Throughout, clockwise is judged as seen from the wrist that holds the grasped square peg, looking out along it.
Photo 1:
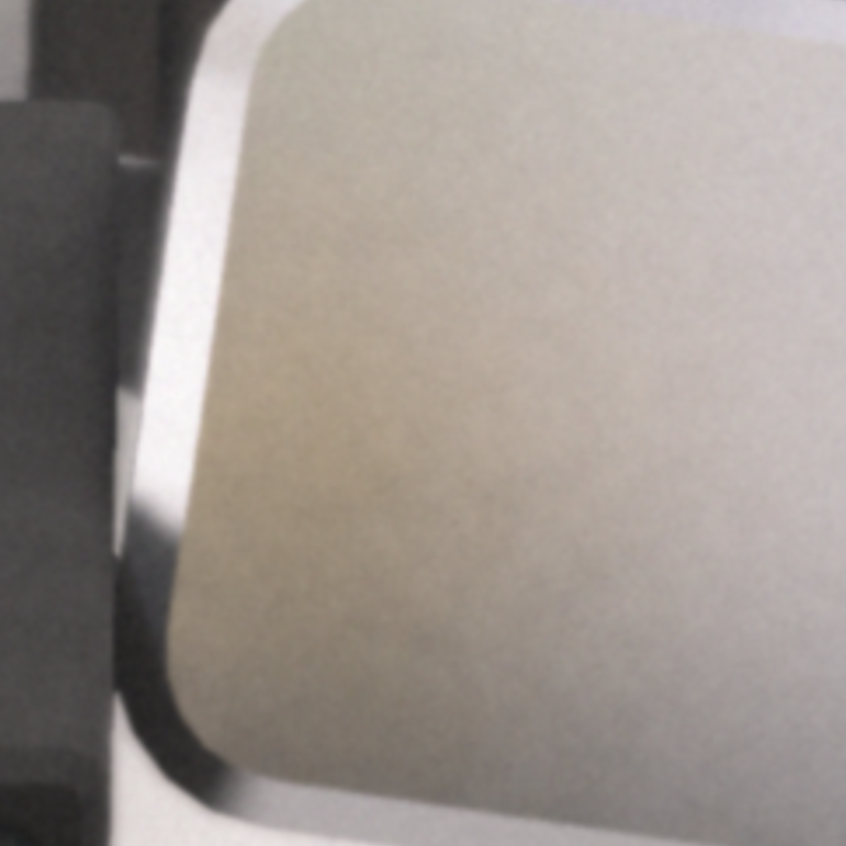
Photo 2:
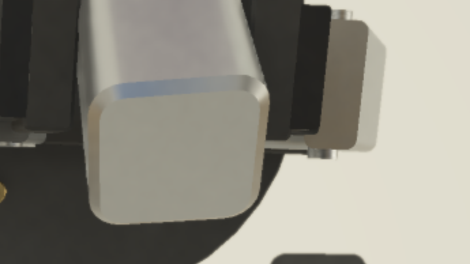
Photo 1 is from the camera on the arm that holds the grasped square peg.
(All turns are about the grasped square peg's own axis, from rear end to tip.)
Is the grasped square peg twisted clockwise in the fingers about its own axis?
yes
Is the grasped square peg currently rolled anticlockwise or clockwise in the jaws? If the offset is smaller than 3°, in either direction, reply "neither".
clockwise
